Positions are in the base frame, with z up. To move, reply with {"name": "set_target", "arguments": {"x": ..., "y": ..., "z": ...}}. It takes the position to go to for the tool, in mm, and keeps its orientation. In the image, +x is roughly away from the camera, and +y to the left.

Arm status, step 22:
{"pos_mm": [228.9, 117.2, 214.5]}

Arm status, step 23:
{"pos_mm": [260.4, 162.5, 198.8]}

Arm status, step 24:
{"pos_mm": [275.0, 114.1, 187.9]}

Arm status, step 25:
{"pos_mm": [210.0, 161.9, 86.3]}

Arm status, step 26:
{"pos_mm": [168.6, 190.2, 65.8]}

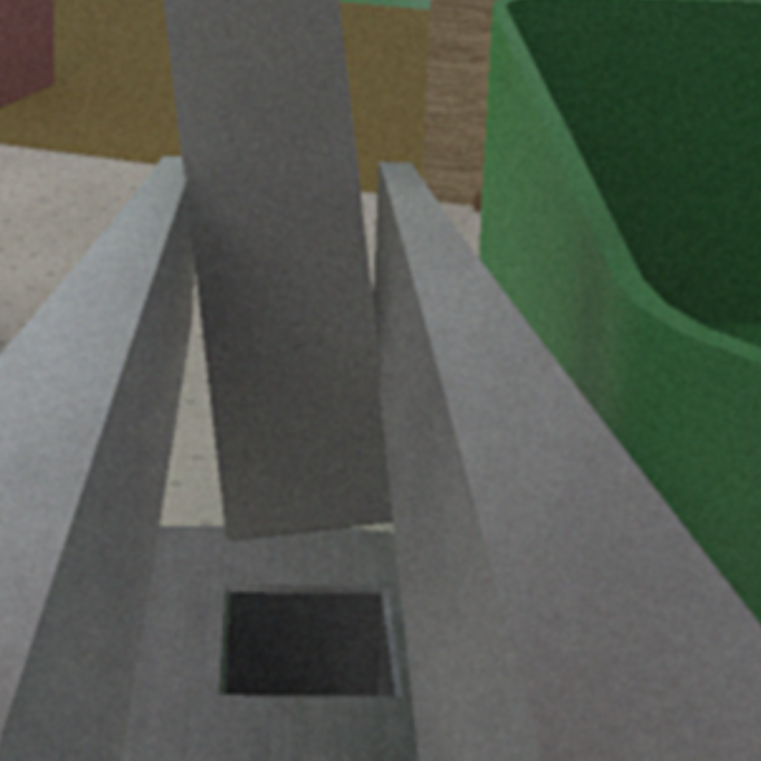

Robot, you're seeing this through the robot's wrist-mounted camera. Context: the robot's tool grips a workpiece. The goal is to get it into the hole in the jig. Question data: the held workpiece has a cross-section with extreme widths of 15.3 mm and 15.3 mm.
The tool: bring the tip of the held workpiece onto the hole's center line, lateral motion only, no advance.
{"name": "set_target", "arguments": {"x": 171.0, "y": 190.1, "z": 65.8}}
